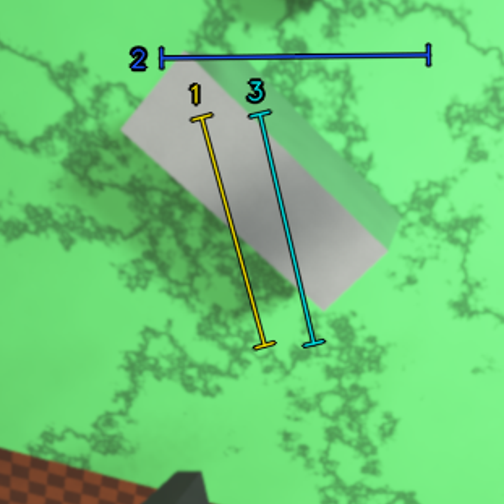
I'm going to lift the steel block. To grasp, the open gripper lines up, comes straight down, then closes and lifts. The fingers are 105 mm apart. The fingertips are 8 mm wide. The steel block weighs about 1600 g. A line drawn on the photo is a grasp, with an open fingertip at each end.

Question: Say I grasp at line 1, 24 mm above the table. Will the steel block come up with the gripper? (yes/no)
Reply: no
